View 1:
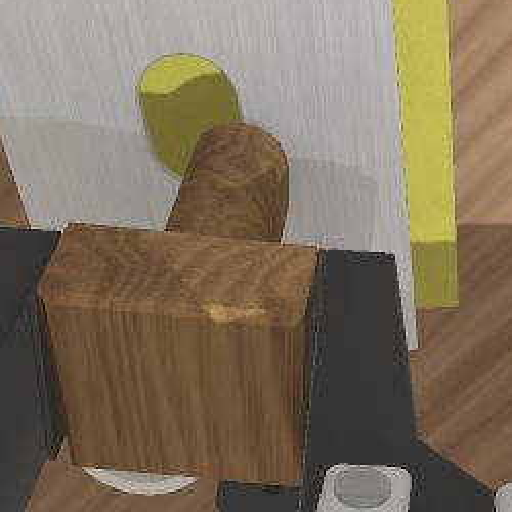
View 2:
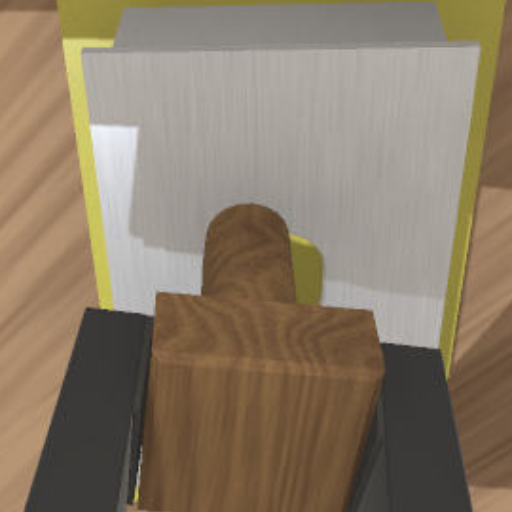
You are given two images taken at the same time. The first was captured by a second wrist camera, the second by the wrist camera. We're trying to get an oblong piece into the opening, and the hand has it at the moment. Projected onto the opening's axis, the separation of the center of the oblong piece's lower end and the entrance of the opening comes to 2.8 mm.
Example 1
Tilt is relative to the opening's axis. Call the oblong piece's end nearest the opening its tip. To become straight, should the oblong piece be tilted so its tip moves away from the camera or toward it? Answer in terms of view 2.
It should be tilted so its tip moves toward the camera.

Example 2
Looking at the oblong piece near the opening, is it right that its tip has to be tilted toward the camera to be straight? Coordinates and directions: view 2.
Yes

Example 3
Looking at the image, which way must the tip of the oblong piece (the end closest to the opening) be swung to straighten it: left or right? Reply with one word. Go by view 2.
right

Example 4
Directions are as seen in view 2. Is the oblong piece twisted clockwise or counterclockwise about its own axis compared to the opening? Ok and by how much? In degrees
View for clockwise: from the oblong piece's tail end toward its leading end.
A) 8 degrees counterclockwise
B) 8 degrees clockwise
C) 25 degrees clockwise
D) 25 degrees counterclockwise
B

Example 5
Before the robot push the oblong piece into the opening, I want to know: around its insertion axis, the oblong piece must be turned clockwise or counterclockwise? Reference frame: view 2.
Counterclockwise

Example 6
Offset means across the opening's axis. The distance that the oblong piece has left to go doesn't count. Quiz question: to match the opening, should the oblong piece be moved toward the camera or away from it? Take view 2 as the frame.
Away from it

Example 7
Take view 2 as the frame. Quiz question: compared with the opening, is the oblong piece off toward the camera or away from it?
Toward it
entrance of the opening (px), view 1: x=192, y=124
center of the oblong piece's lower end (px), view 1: x=241, y=183
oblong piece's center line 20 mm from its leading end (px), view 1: x=215, y=272
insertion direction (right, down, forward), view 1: [0.00, -0.63, 0.77]
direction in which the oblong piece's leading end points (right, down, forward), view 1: [0.05, -0.68, 0.73]
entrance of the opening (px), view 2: x=281, y=283
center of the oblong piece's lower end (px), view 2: x=244, y=256
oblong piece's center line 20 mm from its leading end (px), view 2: x=248, y=334
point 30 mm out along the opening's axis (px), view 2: x=282, y=416
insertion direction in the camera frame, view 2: [0.07, -0.63, 0.78]
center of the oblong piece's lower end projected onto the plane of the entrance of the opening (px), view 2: x=245, y=245
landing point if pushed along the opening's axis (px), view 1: x=244, y=173

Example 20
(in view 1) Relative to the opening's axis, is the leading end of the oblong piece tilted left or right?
right
